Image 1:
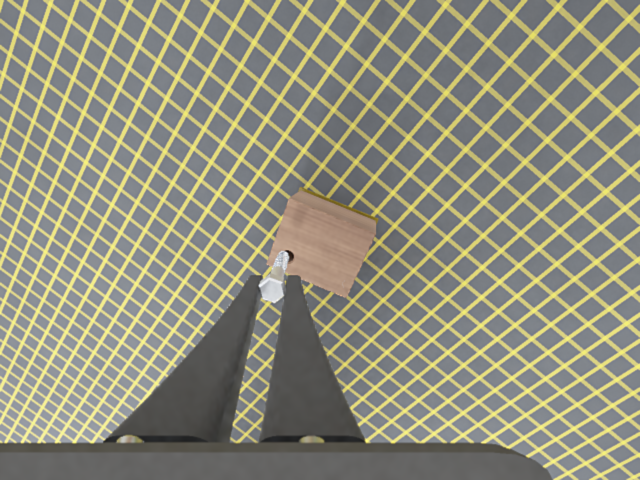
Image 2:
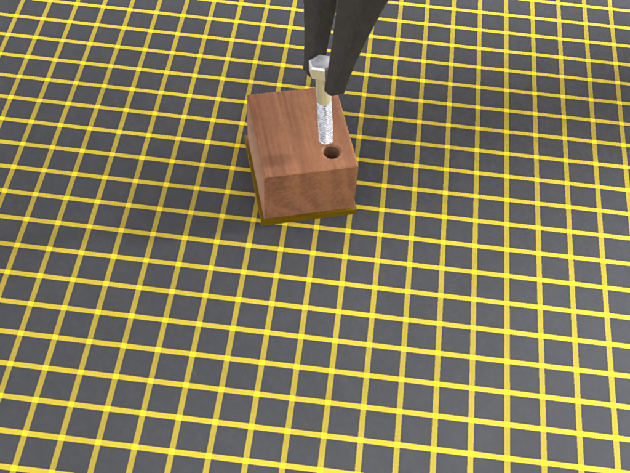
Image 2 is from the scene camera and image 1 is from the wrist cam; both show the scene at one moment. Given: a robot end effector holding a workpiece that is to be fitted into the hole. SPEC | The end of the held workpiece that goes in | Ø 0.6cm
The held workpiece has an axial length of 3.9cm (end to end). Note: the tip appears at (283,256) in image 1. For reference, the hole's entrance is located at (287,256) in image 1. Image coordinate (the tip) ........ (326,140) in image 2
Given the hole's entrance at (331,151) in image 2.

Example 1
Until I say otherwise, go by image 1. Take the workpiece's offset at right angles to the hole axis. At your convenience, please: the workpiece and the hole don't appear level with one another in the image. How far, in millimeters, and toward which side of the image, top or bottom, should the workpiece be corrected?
Toward the bottom, 3.1 mm
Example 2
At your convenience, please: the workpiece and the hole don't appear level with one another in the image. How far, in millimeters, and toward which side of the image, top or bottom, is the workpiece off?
Toward the top, 3.1 mm
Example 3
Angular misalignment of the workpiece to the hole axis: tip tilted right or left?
Left
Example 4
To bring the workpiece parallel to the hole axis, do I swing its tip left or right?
Right
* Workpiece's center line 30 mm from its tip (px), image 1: (275,281)
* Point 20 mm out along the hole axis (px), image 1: (276,271)
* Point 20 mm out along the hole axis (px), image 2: (334,118)
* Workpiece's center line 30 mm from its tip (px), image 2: (322,81)
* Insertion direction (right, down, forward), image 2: [-0.04, 0.59, 0.81]
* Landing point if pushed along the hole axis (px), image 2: (325,153)
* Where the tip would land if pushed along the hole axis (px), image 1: (287,251)
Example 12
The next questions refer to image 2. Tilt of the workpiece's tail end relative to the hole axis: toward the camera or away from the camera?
Away
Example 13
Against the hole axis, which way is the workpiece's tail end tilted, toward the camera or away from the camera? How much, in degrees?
Away, 7.2°
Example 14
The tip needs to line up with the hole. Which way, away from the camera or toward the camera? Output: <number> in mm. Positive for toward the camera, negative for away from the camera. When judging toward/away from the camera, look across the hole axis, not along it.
-1.6
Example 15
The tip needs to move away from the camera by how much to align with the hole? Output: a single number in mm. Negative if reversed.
1.6
